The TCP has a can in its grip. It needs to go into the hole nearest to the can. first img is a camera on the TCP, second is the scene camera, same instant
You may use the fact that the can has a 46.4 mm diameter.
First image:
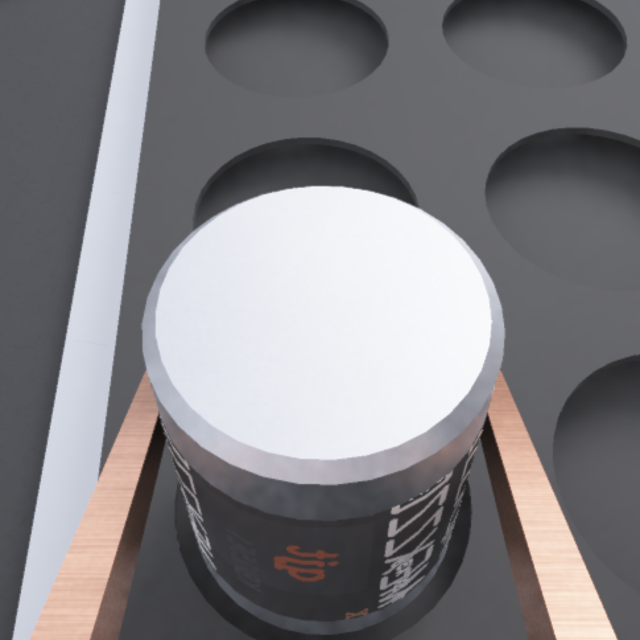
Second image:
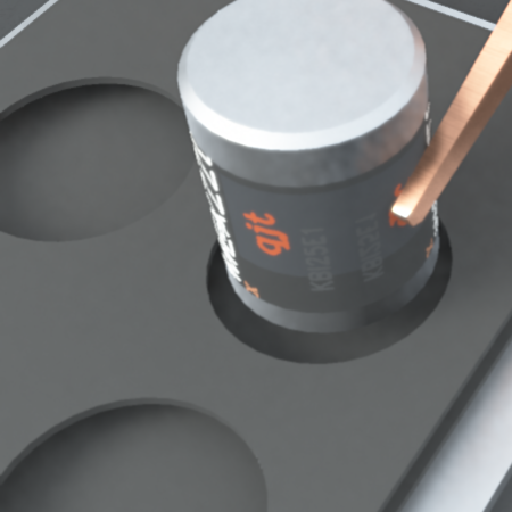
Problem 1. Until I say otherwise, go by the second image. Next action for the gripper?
It's lined up and straight, so slide it straight in.
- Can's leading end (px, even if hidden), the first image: [323, 501]
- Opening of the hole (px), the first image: [323, 495]
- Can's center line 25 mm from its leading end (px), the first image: [323, 434]
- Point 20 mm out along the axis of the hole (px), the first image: [323, 443]
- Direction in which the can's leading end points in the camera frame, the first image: [0.00, 0.66, 0.75]
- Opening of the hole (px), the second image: [330, 262]
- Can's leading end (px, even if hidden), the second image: [334, 252]
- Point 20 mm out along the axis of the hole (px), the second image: [320, 202]
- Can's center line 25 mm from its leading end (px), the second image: [321, 176]
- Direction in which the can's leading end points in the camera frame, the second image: [-0.02, 0.67, 0.74]
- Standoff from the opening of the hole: 1.5 mm
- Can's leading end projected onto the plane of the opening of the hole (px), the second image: [335, 257]
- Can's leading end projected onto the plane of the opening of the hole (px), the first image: [323, 504]
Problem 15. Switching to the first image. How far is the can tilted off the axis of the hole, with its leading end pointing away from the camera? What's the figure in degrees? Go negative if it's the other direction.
0
